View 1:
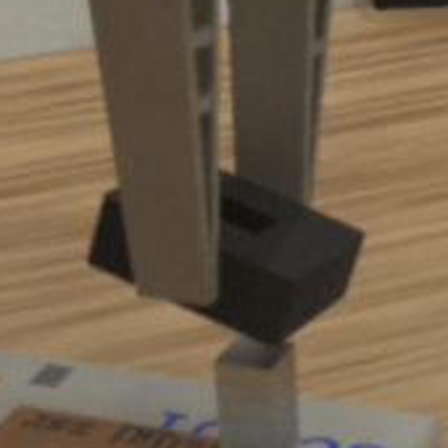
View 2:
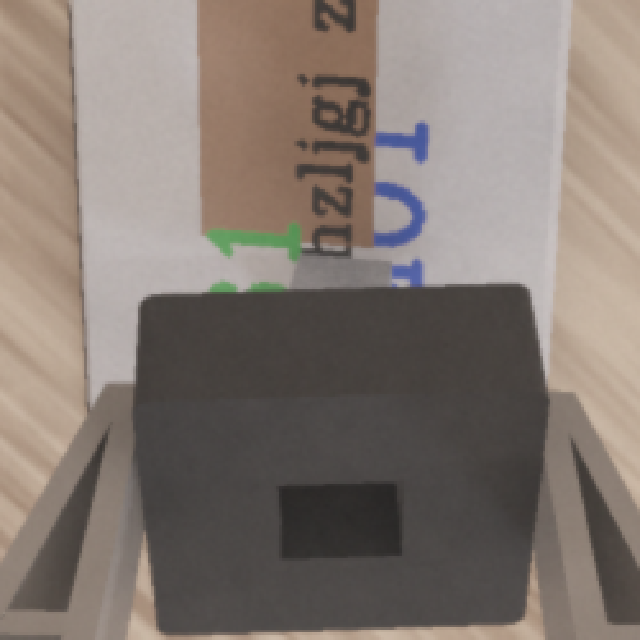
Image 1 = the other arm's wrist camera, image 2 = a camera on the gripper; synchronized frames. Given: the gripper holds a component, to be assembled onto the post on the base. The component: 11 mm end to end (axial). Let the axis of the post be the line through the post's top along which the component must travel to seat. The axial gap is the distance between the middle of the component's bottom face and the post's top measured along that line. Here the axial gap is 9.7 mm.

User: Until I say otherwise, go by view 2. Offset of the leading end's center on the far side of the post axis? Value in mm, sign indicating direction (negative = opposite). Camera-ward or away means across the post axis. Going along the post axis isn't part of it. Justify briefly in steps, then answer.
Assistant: View 2: leading end at [335, 411], post at [320, 401]
View 1: leading end at [220, 280], post at [254, 352]
Let g be the gap along the axis, d the offset away from view 2's camera, and s the offset to the right in view 2
s ≈ 1.5 mm
In view 2 it looks 0.5 mm out along the axis: 0.58 g + 0.81 d - 0.01 s = 0.5
In view 1 it looks 10.9 mm out along the axis: 0.89 g - 0.26 d + 0.37 s = 10.9
Solving: g = 9.8 mm, d = -6.4 mm
=> -6.4
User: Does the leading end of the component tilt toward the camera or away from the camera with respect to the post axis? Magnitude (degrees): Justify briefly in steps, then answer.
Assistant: Leading end at [335, 411]
10 mm back along its center line: [341, 514]
If it were straight, that would be at [318, 486]
The difference has a component of 26.4 px away from the camera
At about 10.43 px/mm, that's 26.4 / 10.43 = 2.5 mm
Its rear end leans asin(2.5 / 10) = 14° that way, so its leading end points toward the camera
=> toward, 14°
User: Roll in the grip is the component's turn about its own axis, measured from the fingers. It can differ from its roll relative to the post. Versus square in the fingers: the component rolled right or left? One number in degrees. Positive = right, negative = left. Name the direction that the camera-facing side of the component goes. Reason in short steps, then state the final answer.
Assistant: Across its leading end, its midline runs from [150, 417] to [519, 405]
Square in the fingers, that would run from [150, 415] to [519, 406]
So it's rolled about 1° left
=> -1
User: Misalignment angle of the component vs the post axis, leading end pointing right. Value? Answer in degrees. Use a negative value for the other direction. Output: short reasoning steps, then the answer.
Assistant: Leading end at [335, 411]
10 mm back along its center line: [341, 514]
If it were straight, that would be at [318, 486]
The difference has a component of 28.4 px right
At about 12.82 px/mm, that's 28.4 / 12.82 = 2.2 mm
Its rear end leans asin(2.2 / 10) = 13° that way, so its leading end points left
=> -13
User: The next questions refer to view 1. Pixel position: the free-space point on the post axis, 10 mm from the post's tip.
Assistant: [250, 290]
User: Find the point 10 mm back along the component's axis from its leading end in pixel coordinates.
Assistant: [238, 218]
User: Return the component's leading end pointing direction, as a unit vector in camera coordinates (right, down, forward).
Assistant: [-0.32, 0.83, 0.45]
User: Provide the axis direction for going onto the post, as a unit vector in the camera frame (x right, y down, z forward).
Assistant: [0.01, 0.84, 0.54]
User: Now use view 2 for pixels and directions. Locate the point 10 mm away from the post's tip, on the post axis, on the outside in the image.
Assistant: [303, 470]
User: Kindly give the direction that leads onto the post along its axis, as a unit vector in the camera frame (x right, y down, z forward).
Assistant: [0.15, -0.34, 0.93]
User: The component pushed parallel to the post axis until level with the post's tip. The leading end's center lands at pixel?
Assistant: [350, 345]
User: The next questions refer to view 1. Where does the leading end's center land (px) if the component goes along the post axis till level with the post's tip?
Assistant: [224, 339]
